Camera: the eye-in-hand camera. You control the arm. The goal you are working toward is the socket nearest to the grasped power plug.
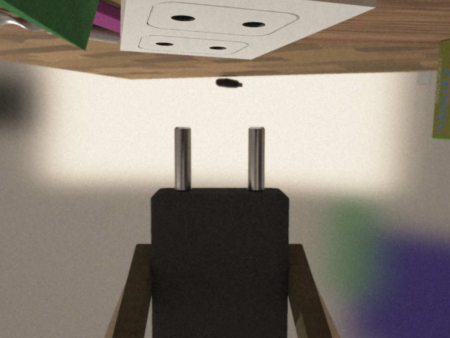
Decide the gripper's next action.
Roll the grasped power plug 13.1° clockwise, as seen from its back end. Move the grasped power plug 1.1 mm left and 3.7 mm away from the camera. Then slide it straight in.
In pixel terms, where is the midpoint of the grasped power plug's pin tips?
[219, 126]
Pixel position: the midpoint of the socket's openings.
[219, 21]
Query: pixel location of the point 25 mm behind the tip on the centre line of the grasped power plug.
[219, 222]
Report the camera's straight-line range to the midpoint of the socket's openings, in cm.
11.5 cm
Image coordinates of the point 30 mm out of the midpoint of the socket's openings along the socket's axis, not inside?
[215, 136]
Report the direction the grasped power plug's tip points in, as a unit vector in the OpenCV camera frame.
[0.00, -1.00, -0.07]
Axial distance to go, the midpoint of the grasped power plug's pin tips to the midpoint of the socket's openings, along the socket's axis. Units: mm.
27.3 mm
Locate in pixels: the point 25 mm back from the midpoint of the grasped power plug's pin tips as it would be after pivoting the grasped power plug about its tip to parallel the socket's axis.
[216, 222]
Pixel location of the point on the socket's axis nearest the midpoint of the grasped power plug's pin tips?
[215, 126]
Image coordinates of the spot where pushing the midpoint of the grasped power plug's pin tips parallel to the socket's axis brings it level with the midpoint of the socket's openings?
[223, 18]
